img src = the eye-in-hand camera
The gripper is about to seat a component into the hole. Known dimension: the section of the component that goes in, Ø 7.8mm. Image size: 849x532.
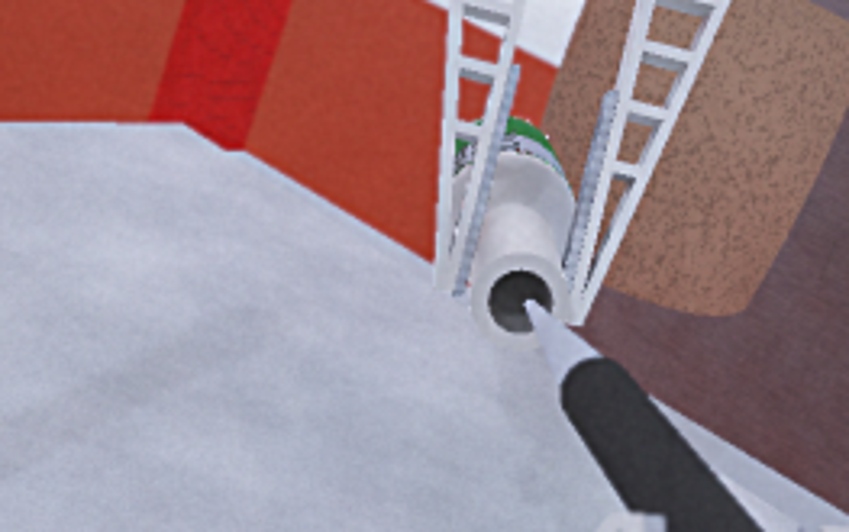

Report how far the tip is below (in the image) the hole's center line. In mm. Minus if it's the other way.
0.1

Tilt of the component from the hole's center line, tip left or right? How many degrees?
Left, 7°

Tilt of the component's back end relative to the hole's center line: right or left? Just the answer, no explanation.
Right

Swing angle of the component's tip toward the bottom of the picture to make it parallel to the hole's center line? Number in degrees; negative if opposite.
1

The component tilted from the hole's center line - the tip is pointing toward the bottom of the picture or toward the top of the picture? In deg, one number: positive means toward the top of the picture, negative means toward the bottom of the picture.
1

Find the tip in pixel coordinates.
[530, 304]

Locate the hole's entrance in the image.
[520, 302]

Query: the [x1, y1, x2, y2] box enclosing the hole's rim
[488, 270, 552, 333]

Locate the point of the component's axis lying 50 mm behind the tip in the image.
[590, 385]

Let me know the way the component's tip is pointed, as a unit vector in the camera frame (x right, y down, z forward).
[-0.16, -0.16, 0.97]

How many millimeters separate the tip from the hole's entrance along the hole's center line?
Hard to tell when looking along the axis: probably 0 to 19 mm. A side view would settle it.

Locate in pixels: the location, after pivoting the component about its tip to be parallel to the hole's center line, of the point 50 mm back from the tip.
[543, 382]

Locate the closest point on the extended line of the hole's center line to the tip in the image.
[520, 303]

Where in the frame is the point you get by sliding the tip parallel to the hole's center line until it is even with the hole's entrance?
[529, 302]
